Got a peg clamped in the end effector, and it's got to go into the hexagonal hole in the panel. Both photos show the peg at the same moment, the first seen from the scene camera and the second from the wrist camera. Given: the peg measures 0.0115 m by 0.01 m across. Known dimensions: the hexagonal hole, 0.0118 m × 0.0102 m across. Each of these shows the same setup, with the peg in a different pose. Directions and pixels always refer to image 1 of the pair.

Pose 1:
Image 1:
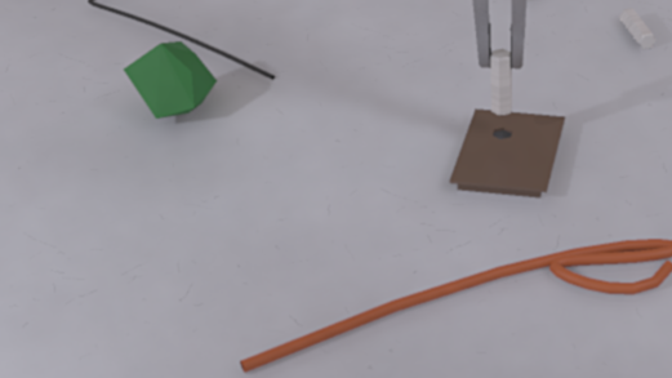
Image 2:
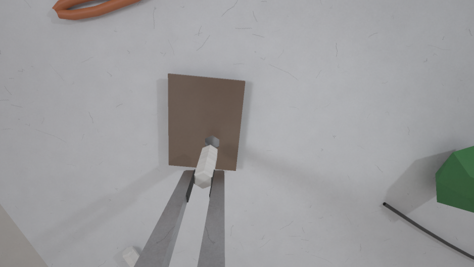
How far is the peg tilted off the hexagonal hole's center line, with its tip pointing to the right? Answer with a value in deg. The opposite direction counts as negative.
0
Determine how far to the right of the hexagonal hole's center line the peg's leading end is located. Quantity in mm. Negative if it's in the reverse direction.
0.0
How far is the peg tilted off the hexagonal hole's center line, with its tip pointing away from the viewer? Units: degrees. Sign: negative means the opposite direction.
0
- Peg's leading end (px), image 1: [501, 110]
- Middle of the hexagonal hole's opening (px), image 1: [502, 133]
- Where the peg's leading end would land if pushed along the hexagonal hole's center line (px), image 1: [502, 133]
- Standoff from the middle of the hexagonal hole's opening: 14.6 mm

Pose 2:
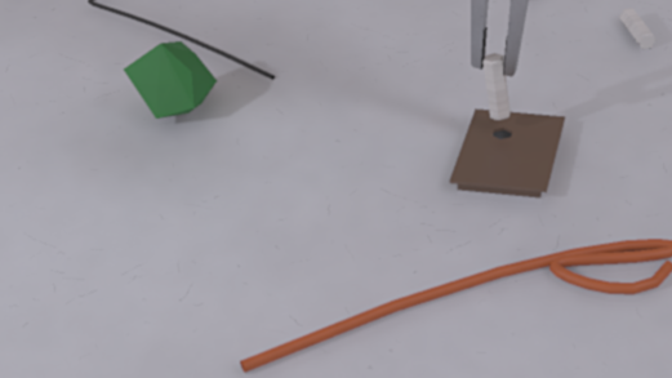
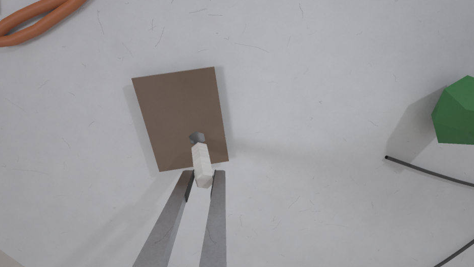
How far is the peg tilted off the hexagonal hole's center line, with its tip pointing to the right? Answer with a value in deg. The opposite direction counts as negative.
5
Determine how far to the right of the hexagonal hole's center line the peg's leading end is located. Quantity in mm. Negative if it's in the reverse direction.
-0.8
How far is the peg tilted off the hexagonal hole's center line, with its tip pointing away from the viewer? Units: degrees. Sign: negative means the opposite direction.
-5
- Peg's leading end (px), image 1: [500, 115]
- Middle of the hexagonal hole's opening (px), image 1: [502, 133]
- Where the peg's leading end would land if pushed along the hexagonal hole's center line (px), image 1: [500, 129]
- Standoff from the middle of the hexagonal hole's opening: 8.8 mm

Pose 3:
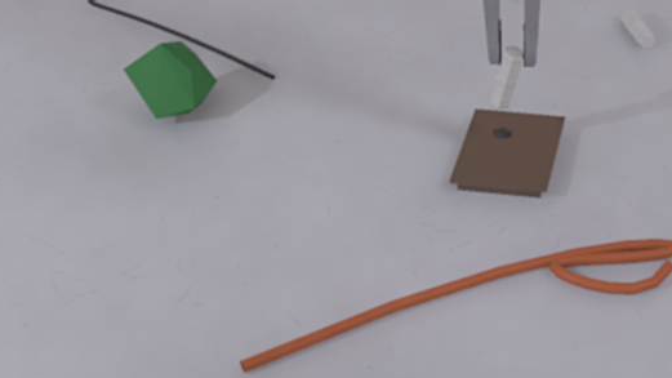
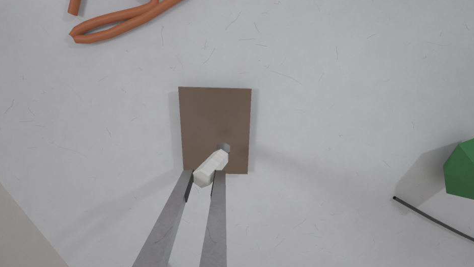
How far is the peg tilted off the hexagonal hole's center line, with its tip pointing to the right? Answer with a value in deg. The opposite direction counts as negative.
-13
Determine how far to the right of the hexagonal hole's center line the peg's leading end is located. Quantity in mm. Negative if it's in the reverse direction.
-1.0
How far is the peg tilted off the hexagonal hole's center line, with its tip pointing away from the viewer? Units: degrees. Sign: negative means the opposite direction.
8
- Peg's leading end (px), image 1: [499, 103]
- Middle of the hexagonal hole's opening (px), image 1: [502, 133]
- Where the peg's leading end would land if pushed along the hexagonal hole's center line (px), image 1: [500, 138]
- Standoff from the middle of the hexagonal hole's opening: 22.5 mm

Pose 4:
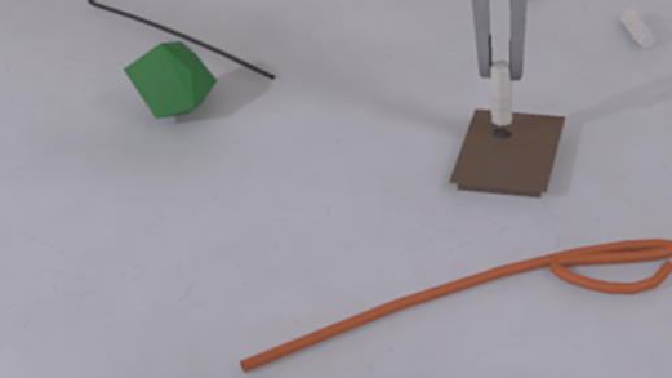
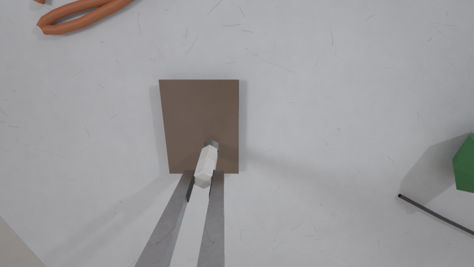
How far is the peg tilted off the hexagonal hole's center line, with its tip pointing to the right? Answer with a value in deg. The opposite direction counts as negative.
0
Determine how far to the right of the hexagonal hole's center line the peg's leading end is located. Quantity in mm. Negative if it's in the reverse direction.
0.0
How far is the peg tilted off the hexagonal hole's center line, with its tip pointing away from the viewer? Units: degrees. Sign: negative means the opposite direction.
0
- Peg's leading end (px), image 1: [502, 121]
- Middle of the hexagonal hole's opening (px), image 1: [502, 133]
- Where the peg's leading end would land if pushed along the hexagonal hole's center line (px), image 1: [502, 133]
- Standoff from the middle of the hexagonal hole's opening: 7.9 mm

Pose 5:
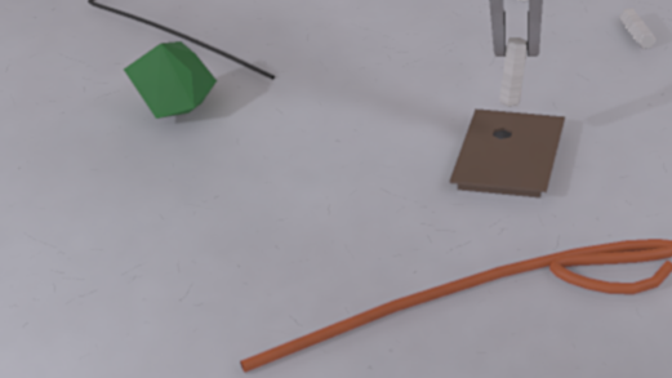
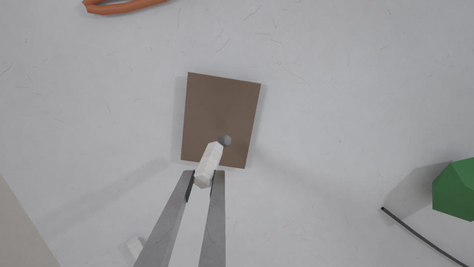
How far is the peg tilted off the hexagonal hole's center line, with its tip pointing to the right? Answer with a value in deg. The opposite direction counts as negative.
-8
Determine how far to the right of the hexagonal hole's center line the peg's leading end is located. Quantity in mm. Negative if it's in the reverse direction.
4.1
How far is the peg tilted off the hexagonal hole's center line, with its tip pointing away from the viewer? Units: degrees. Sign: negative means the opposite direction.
-7
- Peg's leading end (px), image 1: [509, 102]
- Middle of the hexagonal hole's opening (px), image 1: [502, 133]
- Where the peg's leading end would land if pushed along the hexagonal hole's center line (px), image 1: [510, 138]
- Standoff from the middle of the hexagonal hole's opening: 22.9 mm
